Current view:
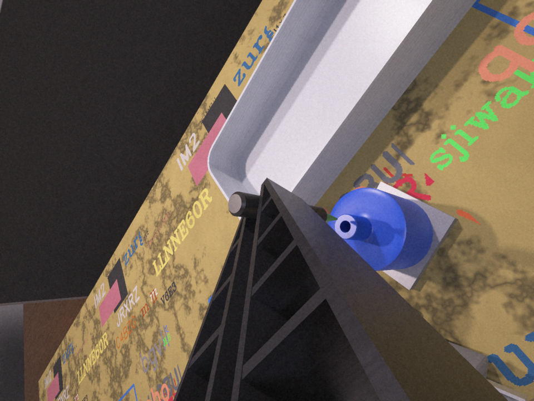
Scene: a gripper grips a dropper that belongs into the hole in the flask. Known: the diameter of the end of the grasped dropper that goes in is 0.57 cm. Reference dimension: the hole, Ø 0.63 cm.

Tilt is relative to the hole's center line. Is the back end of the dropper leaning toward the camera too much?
Yes
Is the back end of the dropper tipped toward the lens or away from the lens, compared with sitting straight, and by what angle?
Toward the lens, 3.0°
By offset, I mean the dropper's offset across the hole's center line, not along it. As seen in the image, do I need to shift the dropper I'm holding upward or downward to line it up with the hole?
downward
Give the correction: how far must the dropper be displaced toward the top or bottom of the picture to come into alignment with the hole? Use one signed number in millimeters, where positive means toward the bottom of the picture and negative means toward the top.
+3.2 mm
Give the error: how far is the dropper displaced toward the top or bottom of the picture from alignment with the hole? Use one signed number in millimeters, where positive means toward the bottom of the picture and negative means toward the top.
-3.2 mm
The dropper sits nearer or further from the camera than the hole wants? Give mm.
Further, 1.4 mm.
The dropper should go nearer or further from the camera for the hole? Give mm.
Nearer, 1.4 mm.
